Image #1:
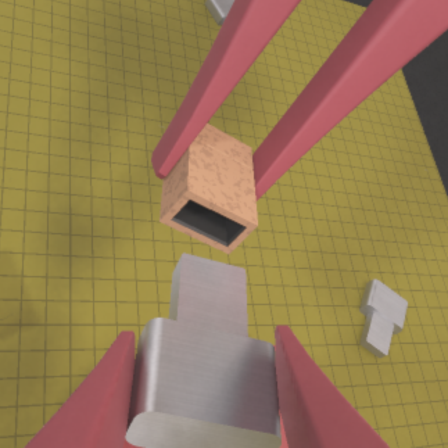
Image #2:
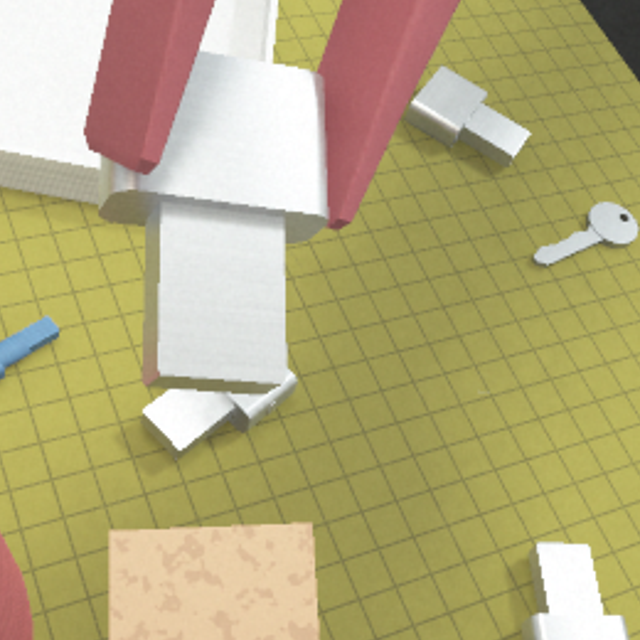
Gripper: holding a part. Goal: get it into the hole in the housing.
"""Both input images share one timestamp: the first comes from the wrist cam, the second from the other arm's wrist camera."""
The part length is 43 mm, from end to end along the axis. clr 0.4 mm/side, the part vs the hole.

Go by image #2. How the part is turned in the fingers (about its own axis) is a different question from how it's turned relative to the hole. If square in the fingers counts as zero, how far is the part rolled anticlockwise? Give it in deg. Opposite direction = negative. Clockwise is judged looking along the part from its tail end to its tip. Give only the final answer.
-20.6
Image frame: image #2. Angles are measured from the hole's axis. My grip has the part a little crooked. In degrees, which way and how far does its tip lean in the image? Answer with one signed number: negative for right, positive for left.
2.0°
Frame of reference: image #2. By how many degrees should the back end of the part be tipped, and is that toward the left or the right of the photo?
2.0°, toward the left.
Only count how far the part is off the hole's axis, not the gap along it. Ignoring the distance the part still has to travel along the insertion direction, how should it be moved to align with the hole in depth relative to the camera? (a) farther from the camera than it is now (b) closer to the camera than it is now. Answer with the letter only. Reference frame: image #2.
a
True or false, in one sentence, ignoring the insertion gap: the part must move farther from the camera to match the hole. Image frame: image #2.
True, it must move farther from the camera.
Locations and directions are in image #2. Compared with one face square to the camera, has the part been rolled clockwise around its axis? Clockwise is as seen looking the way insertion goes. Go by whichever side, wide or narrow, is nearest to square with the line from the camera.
no
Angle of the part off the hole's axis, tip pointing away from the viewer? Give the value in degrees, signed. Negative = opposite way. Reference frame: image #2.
0.6
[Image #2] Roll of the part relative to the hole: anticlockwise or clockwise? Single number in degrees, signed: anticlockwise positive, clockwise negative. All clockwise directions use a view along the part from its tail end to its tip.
14.8
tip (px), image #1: [209, 269]
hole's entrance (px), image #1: [209, 223]
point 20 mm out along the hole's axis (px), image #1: [209, 282]
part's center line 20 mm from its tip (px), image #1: [207, 338]
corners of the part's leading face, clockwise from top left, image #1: [183, 252], [243, 268], [234, 285], [174, 271]
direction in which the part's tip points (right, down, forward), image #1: [-0.04, -0.54, 0.84]
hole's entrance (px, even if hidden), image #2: [208, 534]
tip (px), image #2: [214, 385]
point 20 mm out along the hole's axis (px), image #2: [203, 370]
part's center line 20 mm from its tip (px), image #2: [214, 233]
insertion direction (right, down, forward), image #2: [0.06, 0.94, -0.35]
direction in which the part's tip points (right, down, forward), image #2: [0.02, 0.94, -0.34]
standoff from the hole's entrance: 18 mm
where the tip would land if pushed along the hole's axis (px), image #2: [218, 532]
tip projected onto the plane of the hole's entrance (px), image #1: [209, 218]
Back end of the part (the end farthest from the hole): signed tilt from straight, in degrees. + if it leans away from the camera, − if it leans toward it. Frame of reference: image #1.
-1.7°
